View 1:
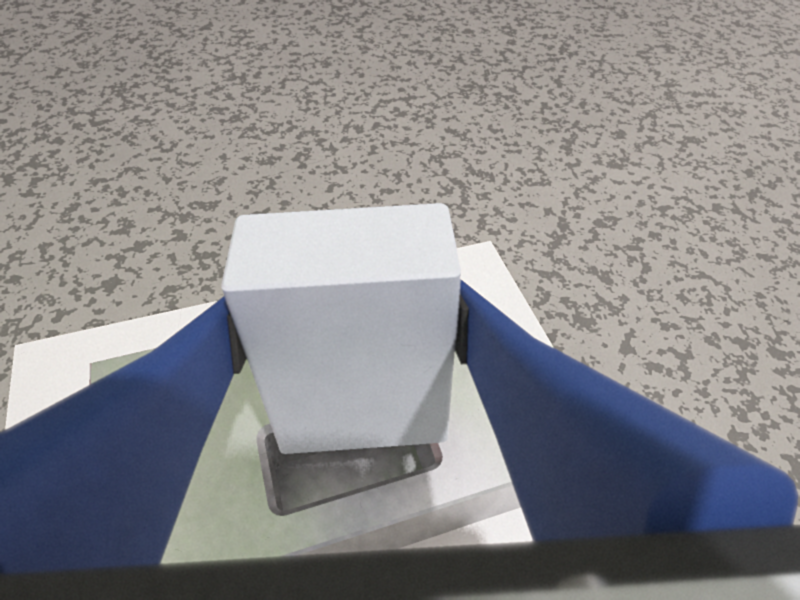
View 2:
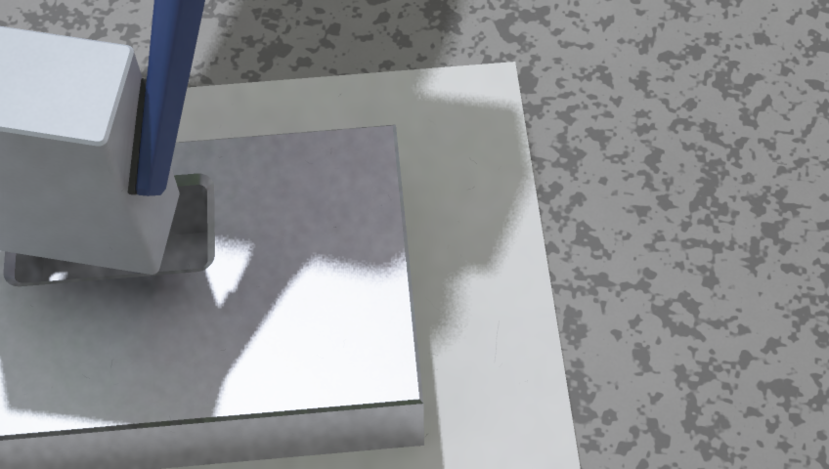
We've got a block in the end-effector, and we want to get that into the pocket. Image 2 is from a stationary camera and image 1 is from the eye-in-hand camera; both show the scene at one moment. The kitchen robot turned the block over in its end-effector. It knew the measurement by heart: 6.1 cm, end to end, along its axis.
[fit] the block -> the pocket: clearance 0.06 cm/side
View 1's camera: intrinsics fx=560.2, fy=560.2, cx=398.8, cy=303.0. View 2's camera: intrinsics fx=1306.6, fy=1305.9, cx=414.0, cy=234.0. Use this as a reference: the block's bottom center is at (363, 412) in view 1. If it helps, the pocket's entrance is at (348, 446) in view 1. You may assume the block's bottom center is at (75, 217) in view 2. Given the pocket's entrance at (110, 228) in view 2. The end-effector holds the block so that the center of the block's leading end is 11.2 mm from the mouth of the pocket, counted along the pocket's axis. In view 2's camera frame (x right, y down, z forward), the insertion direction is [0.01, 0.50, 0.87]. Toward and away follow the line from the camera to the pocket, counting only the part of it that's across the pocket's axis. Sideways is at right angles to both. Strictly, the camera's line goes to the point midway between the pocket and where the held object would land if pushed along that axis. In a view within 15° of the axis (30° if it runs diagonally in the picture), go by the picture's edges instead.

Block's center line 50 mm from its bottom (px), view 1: (347, 283)
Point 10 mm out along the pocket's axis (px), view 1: (347, 430)
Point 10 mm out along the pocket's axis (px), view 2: (101, 206)
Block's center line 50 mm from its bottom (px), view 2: (20, 107)
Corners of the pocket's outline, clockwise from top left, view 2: (17, 194), (205, 179), (206, 263), (11, 279)
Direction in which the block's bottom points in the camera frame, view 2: [-0.02, 0.42, 0.91]
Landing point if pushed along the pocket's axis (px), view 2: (87, 242)
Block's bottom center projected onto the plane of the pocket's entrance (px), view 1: (364, 431)
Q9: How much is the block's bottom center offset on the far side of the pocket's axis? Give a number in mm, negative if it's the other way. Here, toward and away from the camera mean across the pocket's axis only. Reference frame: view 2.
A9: -1.0
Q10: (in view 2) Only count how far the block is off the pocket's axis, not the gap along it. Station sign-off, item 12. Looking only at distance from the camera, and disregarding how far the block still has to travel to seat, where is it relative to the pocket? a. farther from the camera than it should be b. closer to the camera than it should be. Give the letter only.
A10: b
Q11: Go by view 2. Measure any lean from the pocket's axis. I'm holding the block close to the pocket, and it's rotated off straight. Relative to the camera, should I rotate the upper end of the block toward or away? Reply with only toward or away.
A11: away
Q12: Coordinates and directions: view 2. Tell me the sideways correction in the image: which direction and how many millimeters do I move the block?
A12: Right, 6.3 mm
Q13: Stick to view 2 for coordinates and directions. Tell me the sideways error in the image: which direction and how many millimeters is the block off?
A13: Left, 6.3 mm
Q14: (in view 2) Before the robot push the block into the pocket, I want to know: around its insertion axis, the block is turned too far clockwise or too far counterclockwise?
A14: Too far clockwise
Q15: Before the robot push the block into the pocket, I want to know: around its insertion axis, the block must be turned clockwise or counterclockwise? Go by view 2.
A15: Counterclockwise
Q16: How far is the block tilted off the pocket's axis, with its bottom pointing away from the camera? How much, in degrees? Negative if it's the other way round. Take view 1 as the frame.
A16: -5.1
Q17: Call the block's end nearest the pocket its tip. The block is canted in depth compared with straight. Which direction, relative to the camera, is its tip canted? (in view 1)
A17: Toward the camera
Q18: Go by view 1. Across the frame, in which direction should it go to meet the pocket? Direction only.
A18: left
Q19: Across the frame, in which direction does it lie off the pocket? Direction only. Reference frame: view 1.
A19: right
